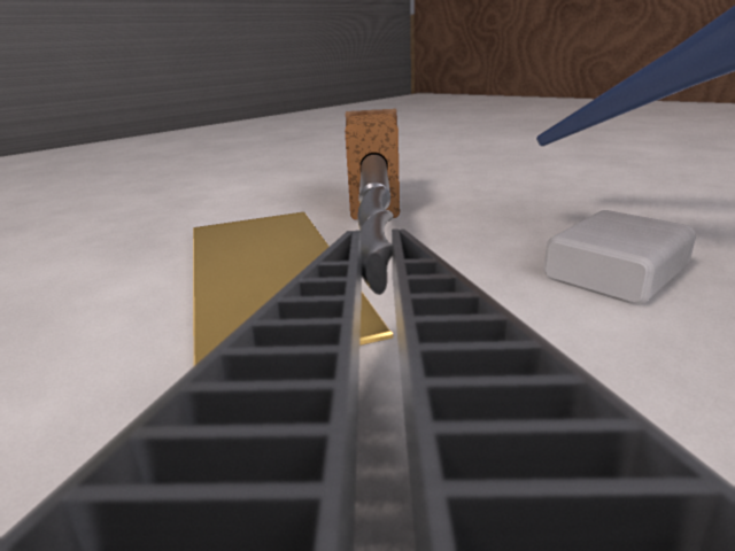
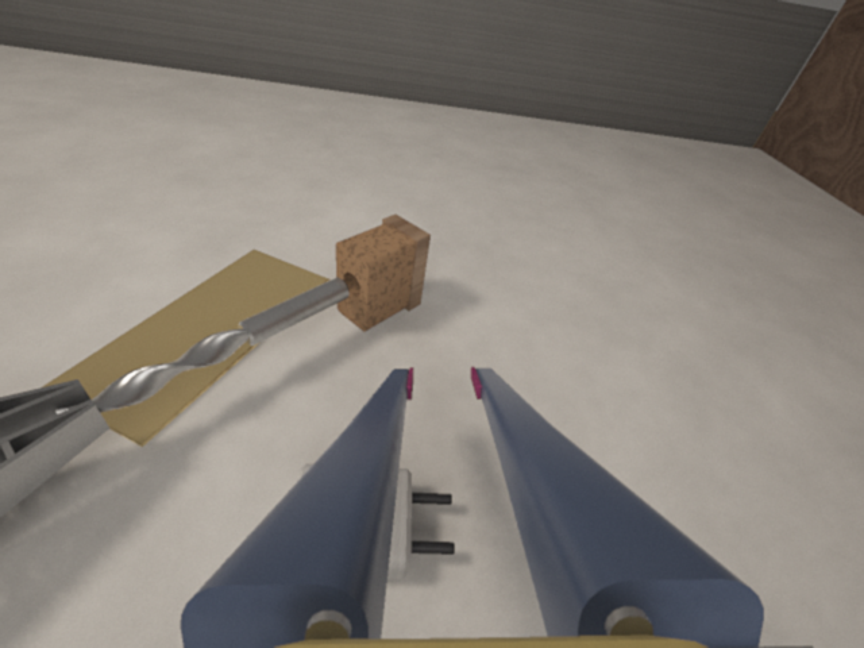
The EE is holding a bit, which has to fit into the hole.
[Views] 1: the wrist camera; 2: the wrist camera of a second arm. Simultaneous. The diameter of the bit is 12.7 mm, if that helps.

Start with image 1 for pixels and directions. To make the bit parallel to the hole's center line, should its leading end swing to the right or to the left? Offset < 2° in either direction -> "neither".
neither

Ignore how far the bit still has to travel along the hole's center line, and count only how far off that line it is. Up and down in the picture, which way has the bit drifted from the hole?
Up
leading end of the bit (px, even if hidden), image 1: [373, 167]
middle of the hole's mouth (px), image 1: [374, 166]
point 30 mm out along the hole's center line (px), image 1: [374, 180]
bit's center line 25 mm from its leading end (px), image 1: [374, 179]
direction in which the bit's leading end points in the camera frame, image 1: [0.02, -0.42, 0.91]
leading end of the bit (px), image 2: [343, 287]
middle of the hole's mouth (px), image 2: [352, 284]
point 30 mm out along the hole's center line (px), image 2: [306, 306]
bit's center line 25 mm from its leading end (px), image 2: [304, 306]
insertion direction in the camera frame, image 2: [0.67, -0.43, 0.61]
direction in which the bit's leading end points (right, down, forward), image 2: [0.67, -0.43, 0.61]
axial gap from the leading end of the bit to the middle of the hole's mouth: 6.3 mm
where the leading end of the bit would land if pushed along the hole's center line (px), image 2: [351, 283]
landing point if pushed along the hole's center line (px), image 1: [373, 164]
